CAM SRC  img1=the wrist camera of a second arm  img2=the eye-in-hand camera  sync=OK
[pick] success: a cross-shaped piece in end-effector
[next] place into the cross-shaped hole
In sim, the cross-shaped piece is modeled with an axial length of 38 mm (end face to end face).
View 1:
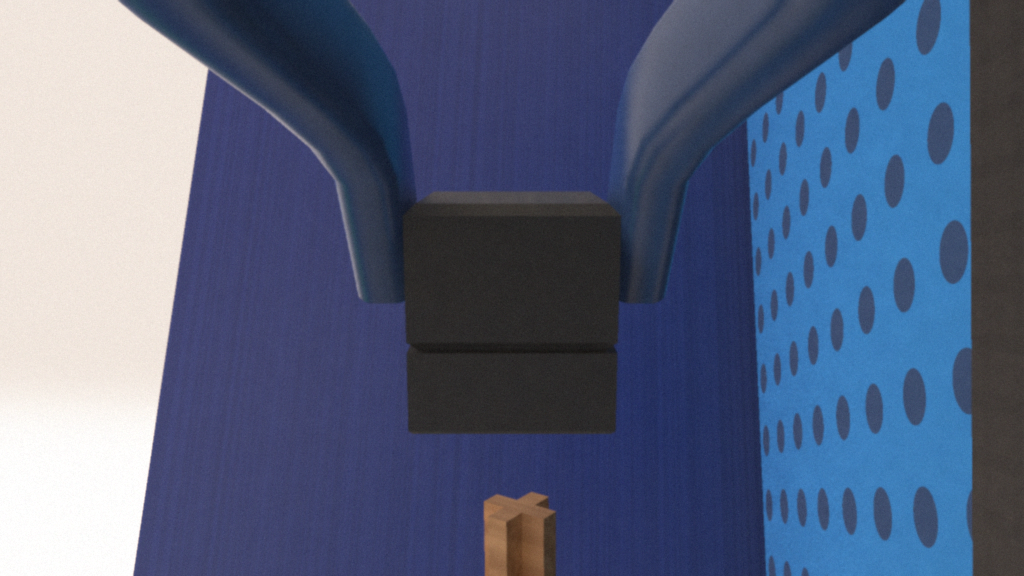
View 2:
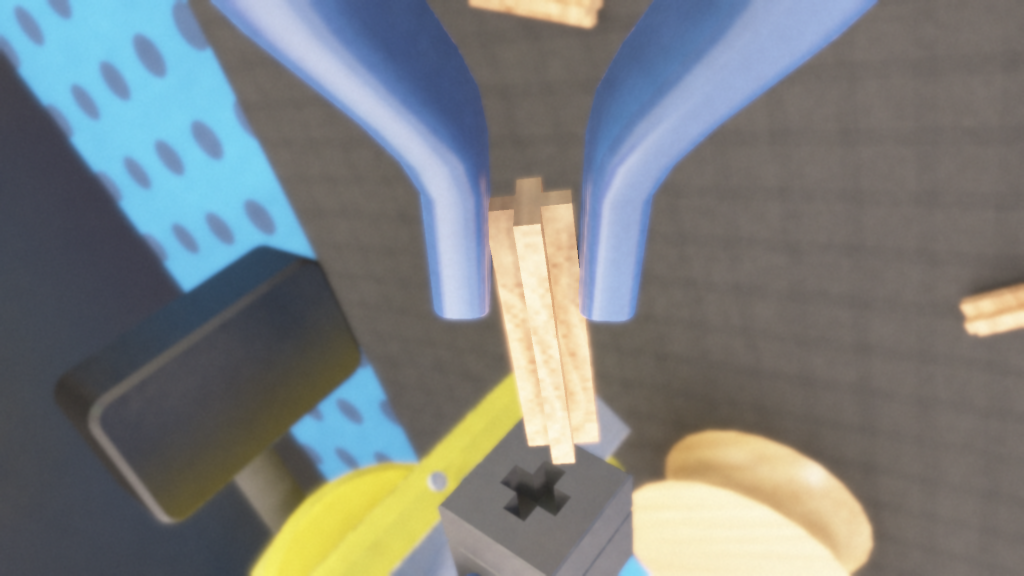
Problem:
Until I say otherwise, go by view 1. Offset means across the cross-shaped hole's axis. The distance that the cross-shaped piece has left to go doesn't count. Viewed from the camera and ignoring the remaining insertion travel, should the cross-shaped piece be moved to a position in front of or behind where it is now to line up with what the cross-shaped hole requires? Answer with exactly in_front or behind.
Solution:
in_front

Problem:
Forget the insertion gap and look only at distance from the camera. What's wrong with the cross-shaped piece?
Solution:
Too far from the camera.

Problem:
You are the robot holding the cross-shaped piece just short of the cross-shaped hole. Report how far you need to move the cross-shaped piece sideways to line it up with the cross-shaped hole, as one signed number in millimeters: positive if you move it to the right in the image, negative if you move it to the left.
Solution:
-1 mm

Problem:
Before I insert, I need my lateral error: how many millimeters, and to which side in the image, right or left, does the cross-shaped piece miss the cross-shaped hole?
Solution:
1 mm, right

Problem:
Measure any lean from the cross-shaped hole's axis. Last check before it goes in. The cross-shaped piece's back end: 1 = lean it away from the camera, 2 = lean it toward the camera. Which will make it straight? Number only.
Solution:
1
